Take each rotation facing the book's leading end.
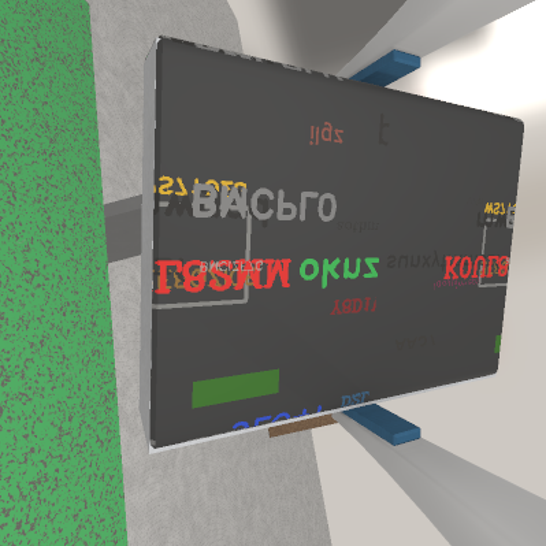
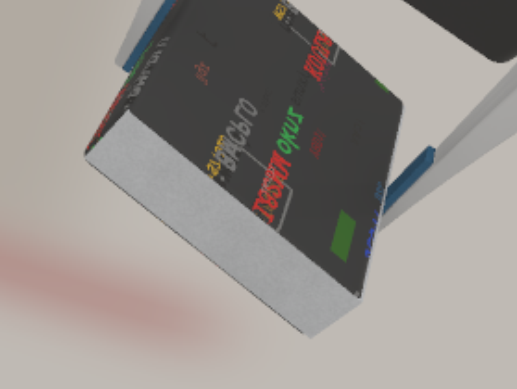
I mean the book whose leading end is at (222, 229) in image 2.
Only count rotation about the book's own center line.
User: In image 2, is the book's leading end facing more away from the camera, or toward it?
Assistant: toward

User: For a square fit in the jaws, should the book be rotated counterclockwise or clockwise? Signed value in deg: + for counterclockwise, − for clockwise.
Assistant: 7
